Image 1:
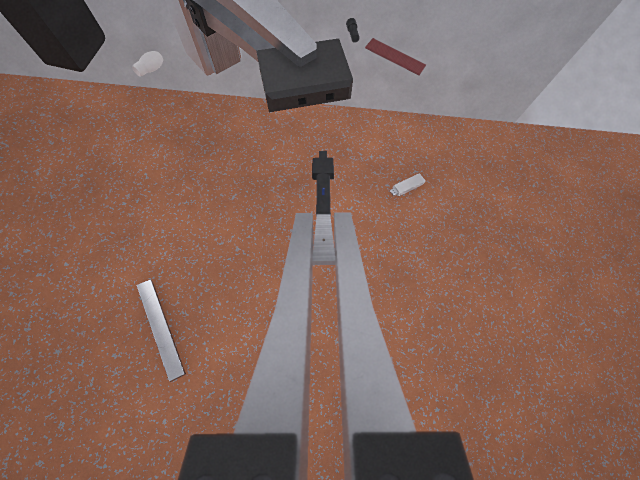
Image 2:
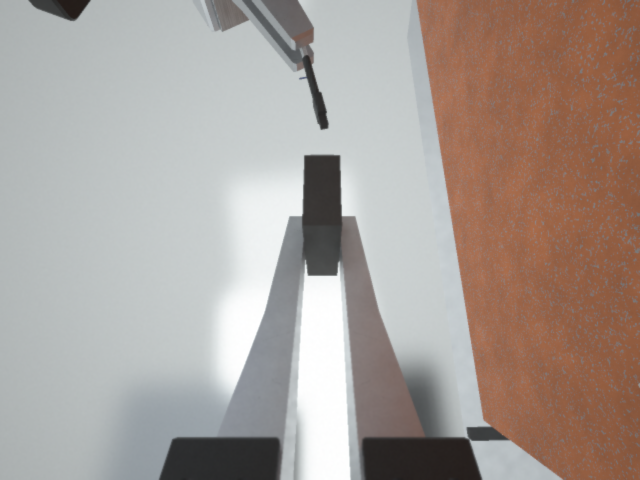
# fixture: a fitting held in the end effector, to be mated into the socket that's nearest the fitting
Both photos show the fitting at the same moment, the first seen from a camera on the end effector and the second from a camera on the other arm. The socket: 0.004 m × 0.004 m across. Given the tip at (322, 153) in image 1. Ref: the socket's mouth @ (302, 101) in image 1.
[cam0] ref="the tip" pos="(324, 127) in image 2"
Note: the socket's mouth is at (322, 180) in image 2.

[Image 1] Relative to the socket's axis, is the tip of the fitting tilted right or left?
right
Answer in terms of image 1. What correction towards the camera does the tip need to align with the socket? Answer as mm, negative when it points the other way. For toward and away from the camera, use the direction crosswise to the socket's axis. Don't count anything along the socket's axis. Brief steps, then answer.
Image 1: tip at (322, 153), socket at (302, 101)
Image 2: tip at (324, 127), socket at (322, 180)
Let g be the gap along the axis, d the offset away from image 1's camera, and s the offset to the right in image 1
s ≈ 2.7 mm
In image 1 it looks 23.0 mm out along the axis: 0.73 g + 0.68 d - 0.01 s = 23.0
In image 2 it looks 0.8 mm across the axis (right is positive): 0.99 d - 0.16 s = 0.8
Solving: g = 30.4 mm, d = 1.2 mm
Answer: 1.2
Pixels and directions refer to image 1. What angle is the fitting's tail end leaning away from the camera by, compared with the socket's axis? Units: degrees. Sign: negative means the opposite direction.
-16
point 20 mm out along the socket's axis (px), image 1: (311, 135)
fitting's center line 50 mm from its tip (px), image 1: (323, 246)
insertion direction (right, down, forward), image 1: [-0.23, -0.91, 0.36]
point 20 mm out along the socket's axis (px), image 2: (322, 140)
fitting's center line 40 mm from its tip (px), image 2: (304, 52)
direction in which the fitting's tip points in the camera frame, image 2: [0.24, 0.94, -0.25]
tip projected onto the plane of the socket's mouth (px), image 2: (324, 184)
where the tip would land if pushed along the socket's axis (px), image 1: (308, 101)
